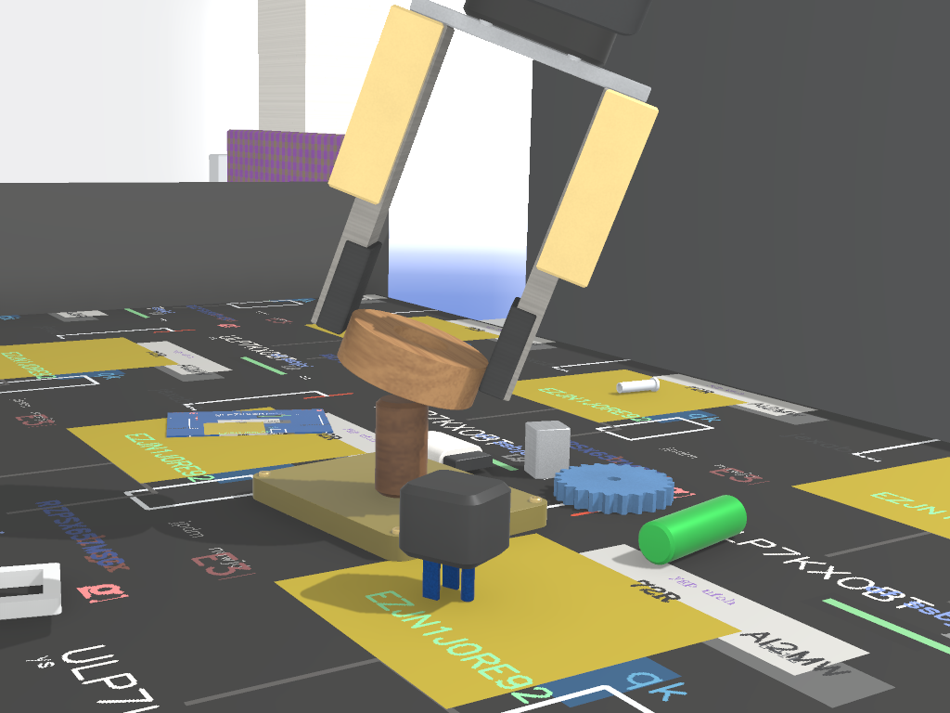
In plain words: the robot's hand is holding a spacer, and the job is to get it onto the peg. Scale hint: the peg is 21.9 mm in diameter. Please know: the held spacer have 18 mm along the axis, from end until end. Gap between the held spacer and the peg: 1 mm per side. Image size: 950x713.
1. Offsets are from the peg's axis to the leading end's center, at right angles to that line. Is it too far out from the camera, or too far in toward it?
Too far in toward the camera, 20.5 mm.
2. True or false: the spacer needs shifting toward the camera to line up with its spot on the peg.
False
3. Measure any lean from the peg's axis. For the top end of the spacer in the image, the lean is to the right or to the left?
right
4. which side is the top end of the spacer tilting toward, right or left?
right
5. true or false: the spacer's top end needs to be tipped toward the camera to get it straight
false
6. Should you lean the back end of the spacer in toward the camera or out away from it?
away
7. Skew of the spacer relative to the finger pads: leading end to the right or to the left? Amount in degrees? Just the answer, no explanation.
0 degrees
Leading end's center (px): (405, 378)
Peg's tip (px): (402, 398)
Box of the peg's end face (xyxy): [380, 394, 424, 403]
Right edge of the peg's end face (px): (424, 399)
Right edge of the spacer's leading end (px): (472, 402)
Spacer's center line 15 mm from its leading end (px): (418, 344)
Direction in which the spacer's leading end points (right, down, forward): [-0.36, 0.91, 0.21]
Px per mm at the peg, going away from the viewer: 0.5
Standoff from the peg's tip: 12.6 mm
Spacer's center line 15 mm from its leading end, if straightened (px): (405, 341)
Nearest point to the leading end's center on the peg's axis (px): (402, 369)
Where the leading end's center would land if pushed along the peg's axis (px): (404, 409)
